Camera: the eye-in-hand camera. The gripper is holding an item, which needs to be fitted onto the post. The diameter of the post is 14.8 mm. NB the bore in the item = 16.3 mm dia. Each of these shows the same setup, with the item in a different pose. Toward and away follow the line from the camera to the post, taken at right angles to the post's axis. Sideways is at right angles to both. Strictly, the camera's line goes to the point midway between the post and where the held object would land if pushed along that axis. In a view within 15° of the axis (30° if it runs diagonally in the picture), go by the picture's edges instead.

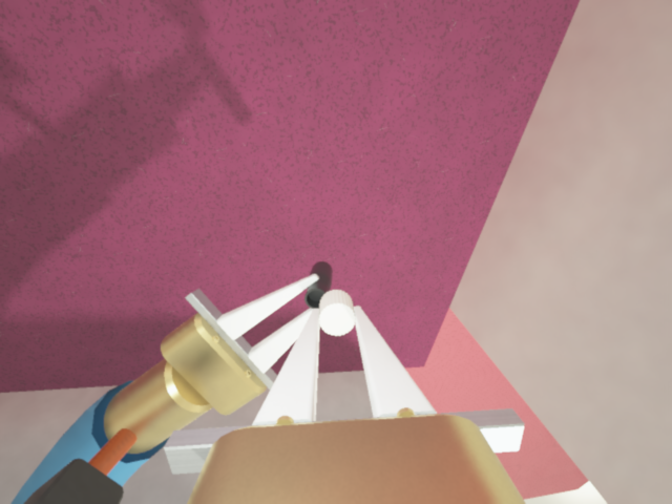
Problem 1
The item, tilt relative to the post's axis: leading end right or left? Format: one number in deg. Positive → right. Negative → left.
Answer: -3

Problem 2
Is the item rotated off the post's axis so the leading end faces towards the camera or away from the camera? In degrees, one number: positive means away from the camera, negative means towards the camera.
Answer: -3

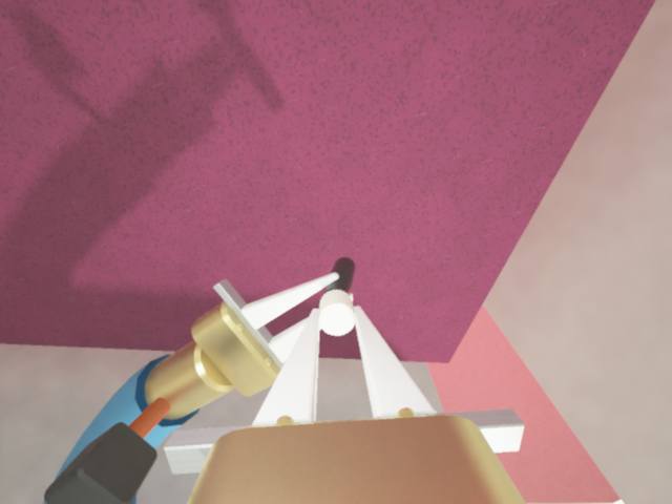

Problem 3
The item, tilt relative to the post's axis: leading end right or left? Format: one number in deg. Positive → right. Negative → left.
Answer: -10

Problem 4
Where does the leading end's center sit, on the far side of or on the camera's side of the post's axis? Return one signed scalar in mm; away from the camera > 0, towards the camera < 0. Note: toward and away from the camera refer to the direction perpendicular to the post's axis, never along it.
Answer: -0.7

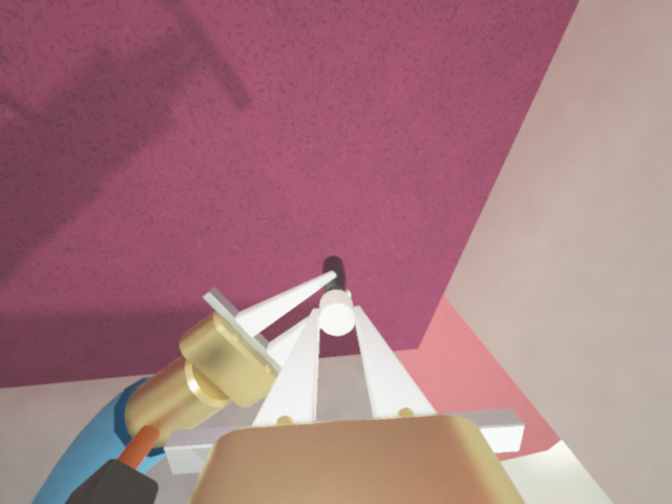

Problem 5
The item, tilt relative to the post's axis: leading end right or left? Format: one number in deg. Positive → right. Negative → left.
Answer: 0

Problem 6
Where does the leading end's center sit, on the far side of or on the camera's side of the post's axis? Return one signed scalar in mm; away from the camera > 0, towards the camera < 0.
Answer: 0.0

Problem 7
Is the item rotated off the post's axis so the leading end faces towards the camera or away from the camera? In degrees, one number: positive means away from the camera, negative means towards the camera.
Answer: 0

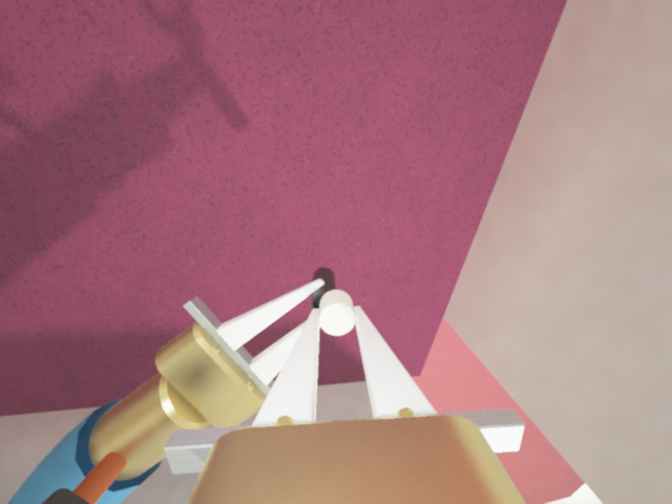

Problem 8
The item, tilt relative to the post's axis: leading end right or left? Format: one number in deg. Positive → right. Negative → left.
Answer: 0

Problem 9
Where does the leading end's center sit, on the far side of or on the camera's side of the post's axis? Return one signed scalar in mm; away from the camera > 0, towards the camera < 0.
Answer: -0.5

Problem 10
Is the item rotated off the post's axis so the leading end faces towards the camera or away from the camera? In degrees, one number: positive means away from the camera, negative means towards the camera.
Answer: -6

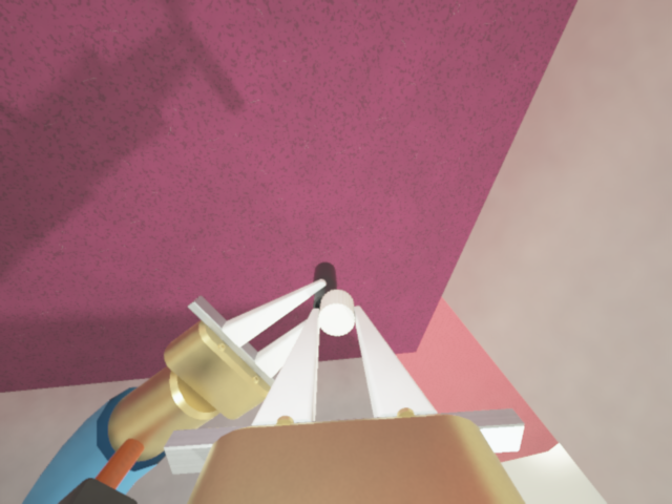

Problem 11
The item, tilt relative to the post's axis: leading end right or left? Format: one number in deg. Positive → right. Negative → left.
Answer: 3

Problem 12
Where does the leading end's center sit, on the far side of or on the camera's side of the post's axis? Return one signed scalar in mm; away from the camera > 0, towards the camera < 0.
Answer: -3.5

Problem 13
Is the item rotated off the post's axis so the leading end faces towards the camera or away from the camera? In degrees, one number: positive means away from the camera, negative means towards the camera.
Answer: -1

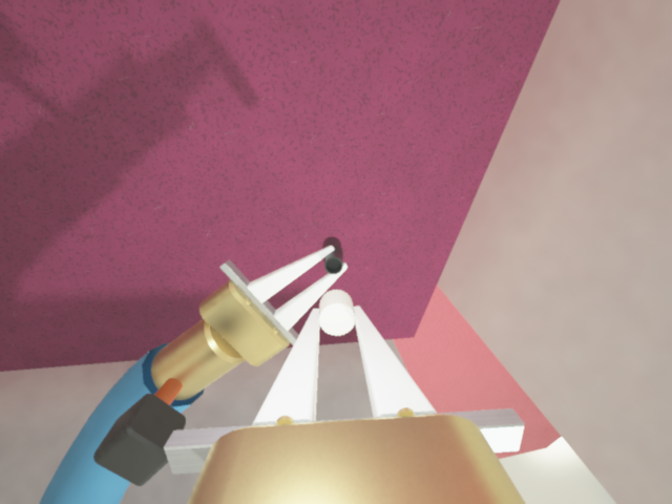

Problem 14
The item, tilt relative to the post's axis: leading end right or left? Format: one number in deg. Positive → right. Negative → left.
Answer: 0

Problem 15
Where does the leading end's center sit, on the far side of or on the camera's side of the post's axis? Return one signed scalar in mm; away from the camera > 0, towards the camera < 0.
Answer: 10.0

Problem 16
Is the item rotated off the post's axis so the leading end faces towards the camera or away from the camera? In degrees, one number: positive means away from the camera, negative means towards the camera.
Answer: 0

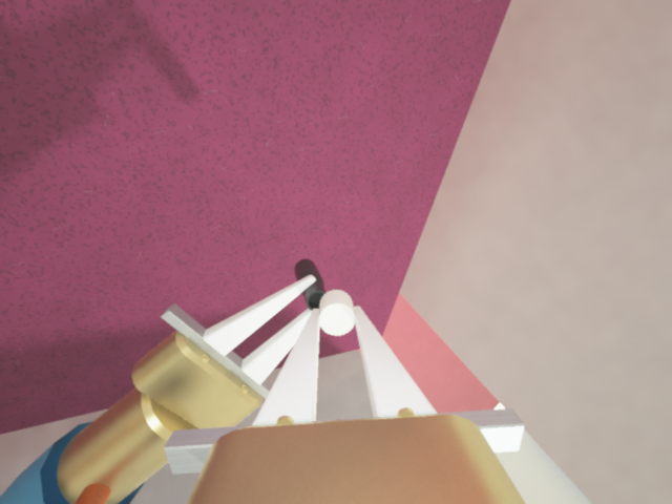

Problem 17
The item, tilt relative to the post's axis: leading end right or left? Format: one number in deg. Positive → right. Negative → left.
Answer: 11

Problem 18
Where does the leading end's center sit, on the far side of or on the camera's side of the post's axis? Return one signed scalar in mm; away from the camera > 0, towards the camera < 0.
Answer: 4.9

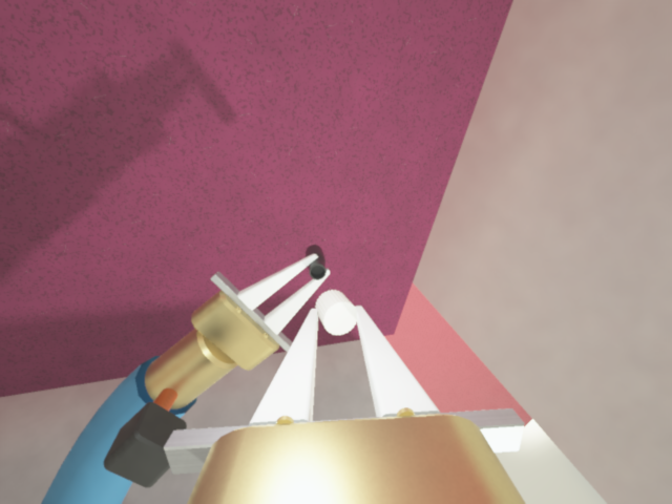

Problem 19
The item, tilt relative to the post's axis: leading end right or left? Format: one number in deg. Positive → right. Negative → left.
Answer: -11
